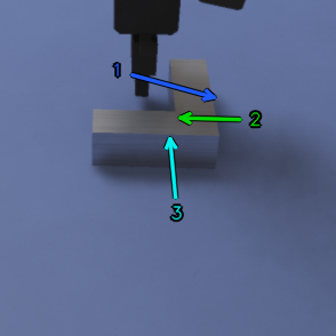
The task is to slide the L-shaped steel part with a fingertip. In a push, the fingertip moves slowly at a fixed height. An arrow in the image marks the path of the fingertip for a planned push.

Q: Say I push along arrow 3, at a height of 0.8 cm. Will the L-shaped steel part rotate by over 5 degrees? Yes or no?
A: No

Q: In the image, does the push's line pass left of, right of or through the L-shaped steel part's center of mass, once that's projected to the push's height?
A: Through it

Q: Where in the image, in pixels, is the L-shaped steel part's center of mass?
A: (170, 120)

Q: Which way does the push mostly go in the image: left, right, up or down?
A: up
